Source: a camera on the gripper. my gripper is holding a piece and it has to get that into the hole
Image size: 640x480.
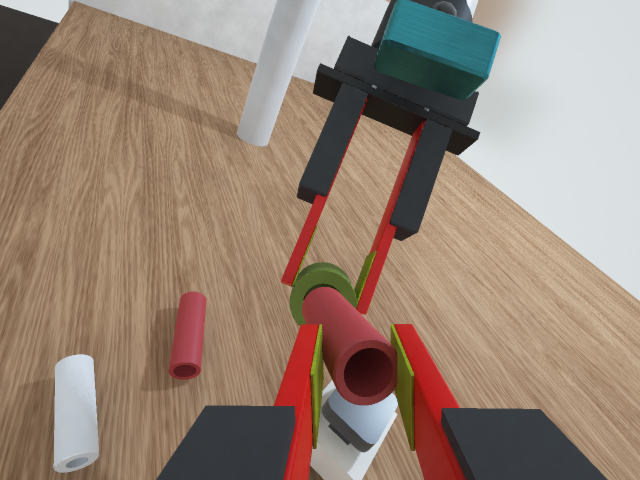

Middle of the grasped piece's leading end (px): (323, 308)
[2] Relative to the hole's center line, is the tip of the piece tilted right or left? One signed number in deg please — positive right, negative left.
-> -10.4
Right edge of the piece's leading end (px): (345, 306)
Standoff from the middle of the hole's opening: 20.8 mm
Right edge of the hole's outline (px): (343, 302)
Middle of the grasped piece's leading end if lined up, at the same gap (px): (323, 316)
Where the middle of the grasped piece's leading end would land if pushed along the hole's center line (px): (323, 296)
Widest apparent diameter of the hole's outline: 40 px
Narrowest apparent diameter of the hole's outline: 39 px
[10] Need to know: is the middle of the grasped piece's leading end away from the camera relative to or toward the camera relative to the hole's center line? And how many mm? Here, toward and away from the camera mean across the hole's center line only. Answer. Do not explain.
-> Toward, 3.6 mm
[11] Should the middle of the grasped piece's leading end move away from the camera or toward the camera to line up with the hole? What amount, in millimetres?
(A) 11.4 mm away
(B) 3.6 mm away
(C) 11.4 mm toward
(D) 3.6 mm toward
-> B
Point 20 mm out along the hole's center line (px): (323, 315)
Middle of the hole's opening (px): (323, 303)
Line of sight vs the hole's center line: 16.1°
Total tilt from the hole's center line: 10.4°
